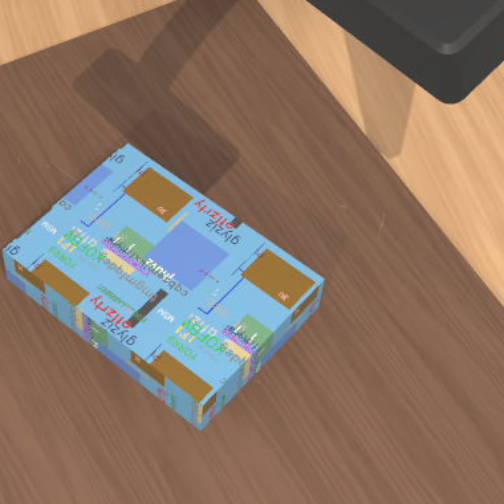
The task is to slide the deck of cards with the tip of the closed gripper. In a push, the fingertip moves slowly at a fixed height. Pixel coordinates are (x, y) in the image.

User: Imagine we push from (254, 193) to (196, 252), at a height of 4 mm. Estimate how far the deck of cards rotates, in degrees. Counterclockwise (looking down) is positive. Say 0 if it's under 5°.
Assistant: 0
